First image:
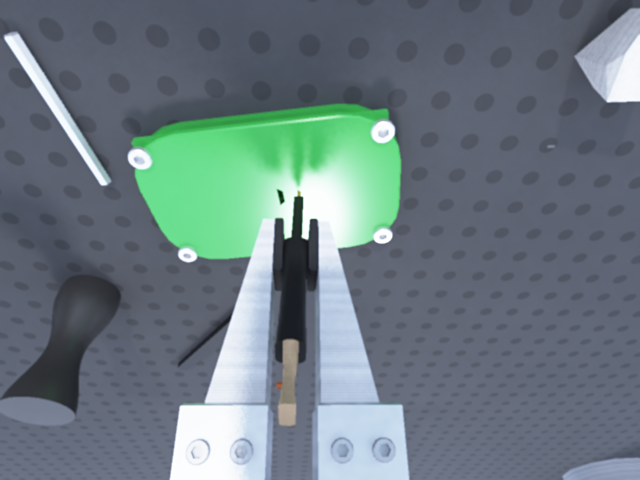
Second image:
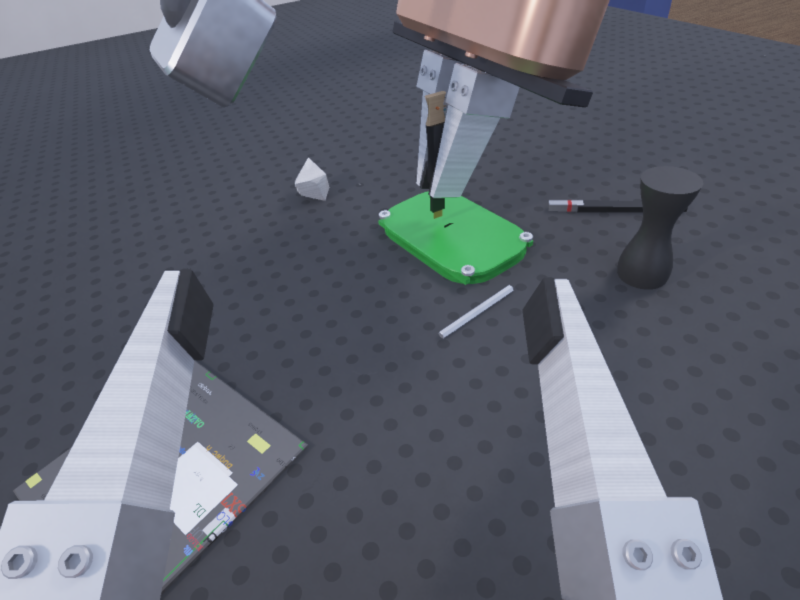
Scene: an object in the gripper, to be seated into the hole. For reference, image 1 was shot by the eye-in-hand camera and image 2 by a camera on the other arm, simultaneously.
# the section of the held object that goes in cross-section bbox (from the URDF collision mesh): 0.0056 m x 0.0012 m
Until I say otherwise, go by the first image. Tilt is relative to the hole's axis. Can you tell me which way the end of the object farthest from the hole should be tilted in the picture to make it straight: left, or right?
Right
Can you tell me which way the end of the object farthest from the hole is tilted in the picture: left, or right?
Left
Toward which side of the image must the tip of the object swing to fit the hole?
Left
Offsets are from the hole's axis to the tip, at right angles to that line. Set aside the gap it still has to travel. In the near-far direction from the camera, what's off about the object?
It's too near the camera.
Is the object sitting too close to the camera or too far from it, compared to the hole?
Too close
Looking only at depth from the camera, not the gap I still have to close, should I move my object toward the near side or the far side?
Toward the far side.
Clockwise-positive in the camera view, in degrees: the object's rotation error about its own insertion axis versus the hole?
9.3°
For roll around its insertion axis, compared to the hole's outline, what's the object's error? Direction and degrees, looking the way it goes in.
Clockwise 9.3°
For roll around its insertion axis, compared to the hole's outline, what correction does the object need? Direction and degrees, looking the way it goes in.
Counterclockwise 9.3°
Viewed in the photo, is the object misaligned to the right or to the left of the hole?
Right
